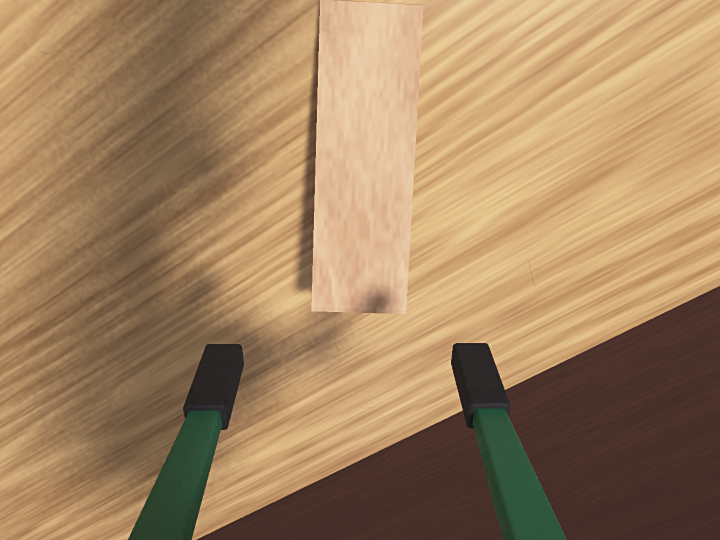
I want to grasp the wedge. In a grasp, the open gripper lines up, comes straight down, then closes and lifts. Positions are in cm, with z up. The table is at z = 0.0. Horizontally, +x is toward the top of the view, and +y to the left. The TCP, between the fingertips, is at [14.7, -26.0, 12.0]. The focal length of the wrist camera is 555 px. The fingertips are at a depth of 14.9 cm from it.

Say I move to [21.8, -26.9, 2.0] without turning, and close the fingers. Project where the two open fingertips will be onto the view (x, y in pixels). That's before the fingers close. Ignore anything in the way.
[295, 27] and [449, 29]

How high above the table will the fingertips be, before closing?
2.0 cm

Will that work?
No
